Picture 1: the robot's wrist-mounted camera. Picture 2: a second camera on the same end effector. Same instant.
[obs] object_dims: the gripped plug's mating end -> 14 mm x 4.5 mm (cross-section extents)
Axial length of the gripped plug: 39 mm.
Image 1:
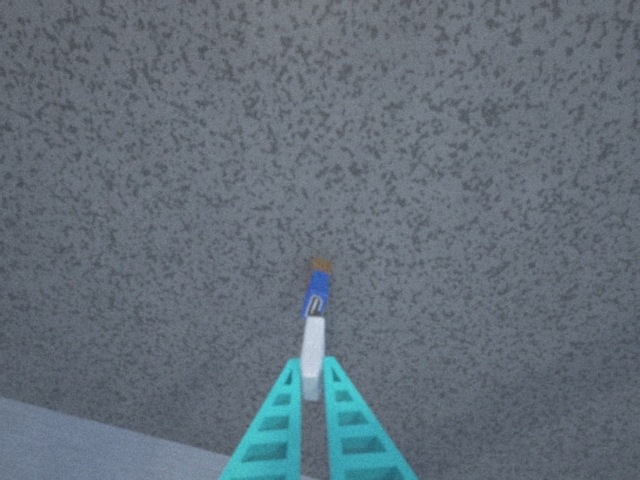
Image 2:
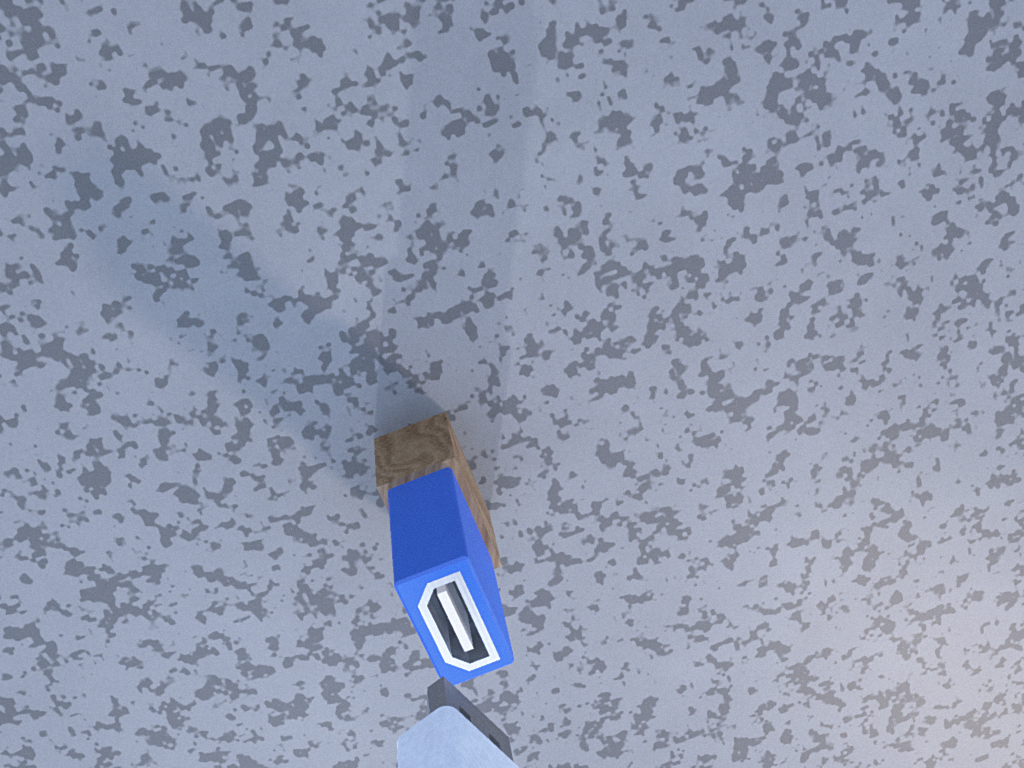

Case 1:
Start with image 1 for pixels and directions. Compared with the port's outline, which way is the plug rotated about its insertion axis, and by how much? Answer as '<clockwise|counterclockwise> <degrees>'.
counterclockwise 18

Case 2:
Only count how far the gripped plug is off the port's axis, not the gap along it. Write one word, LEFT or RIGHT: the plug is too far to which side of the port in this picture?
RIGHT

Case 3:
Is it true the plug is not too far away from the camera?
Yes

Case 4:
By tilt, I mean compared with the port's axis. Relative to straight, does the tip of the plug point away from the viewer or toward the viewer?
toward
